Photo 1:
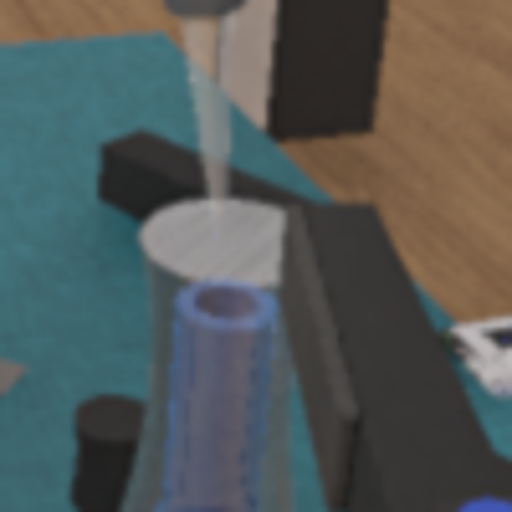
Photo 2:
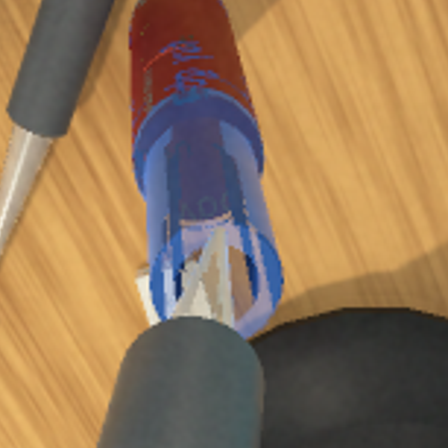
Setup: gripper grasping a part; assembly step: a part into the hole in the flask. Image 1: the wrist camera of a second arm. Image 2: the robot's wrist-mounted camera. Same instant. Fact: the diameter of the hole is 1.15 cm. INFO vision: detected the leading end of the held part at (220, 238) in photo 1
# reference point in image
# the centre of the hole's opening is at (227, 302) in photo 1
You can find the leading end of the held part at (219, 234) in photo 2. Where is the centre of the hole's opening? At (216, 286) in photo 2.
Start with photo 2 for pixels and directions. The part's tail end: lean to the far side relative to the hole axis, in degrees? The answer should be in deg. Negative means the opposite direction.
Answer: -3

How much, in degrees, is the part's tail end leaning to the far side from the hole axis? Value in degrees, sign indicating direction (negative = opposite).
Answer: -3

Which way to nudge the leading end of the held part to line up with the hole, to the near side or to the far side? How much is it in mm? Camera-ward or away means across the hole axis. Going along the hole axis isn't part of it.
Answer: Far side, 9.9 mm

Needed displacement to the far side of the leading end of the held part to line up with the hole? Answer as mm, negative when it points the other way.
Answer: 9.9

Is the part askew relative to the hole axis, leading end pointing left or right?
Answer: Right

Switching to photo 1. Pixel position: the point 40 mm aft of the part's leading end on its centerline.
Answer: (207, 28)

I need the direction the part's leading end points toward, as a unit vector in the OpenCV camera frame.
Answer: [0.10, 0.91, 0.41]

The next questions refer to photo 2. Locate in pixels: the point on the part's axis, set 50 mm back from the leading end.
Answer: (186, 409)

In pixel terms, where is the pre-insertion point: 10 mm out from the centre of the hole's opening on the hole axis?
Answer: (221, 317)

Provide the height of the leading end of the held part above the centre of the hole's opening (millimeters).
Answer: 7.6 mm

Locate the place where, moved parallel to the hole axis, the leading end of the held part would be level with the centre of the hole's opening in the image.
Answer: (215, 212)

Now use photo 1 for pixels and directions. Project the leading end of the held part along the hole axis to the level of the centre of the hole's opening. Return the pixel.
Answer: (218, 275)
